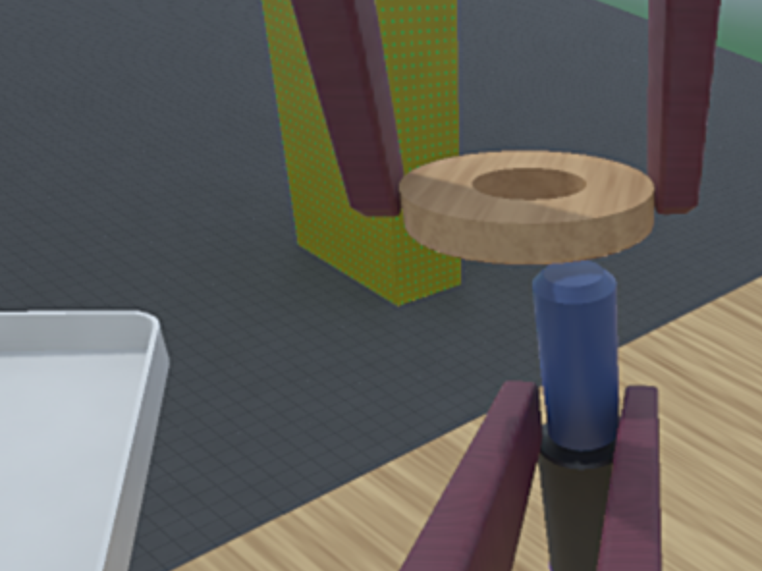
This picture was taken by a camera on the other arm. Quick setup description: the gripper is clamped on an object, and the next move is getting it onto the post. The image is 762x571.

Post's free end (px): (573, 272)
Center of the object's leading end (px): (532, 221)
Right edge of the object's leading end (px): (652, 220)
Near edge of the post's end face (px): (575, 286)
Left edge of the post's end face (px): (543, 273)
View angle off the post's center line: 63°
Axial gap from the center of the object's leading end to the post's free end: 10 mm
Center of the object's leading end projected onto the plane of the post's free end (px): (538, 280)

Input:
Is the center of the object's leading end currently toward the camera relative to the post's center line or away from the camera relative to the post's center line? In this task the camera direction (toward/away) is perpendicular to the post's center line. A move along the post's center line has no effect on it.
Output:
Toward

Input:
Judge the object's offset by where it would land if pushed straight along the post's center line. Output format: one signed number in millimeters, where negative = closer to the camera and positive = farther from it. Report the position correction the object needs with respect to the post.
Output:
2

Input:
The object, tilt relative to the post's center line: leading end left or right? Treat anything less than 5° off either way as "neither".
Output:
neither

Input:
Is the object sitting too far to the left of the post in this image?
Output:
Yes

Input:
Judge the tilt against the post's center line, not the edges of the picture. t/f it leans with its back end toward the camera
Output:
false

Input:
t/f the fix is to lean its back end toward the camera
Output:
true
